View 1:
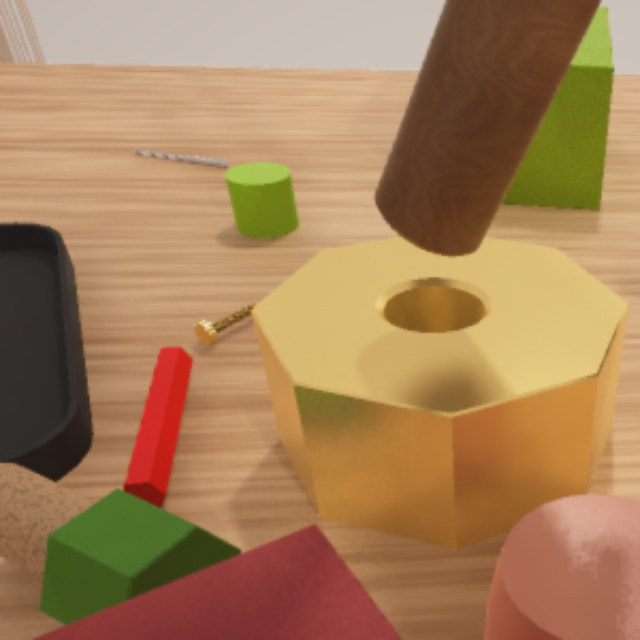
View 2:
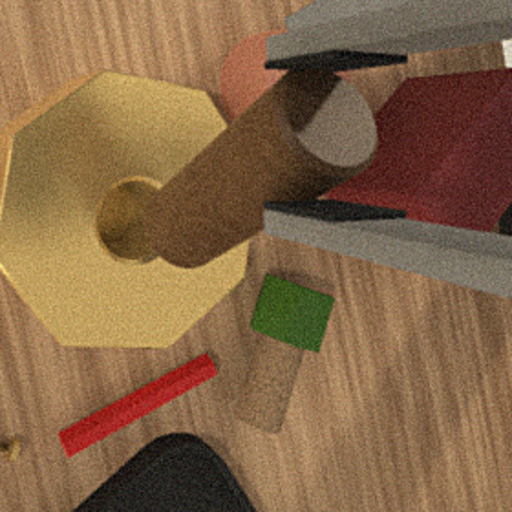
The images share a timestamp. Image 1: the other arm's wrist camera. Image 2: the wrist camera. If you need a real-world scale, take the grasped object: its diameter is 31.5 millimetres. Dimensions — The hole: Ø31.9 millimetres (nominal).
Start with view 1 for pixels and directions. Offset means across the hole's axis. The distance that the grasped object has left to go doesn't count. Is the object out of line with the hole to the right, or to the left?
left

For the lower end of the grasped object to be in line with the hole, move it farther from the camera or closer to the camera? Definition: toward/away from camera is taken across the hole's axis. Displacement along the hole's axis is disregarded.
Farther

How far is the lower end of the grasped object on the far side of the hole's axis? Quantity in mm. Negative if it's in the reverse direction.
-6.6

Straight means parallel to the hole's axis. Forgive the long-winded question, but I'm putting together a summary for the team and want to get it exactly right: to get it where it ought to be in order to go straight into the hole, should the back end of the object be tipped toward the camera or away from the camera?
Away

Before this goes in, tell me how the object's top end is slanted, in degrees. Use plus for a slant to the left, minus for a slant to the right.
-24°

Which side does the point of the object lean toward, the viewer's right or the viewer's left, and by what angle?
The viewer's left, 24°
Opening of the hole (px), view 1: [434, 303]
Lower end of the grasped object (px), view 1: [426, 224]
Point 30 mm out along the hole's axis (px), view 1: [429, 207]
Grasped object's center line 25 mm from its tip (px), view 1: [462, 142]
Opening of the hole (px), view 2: [137, 220]
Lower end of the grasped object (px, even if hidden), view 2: [181, 227]
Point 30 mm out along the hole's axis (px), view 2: [167, 231]
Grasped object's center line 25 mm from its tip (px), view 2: [212, 204]
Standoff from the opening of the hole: 27.8 mm
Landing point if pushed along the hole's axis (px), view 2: [152, 218]
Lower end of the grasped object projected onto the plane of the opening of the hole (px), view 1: [431, 314]

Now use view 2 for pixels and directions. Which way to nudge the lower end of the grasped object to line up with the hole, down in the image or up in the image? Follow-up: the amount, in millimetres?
2.8 mm down
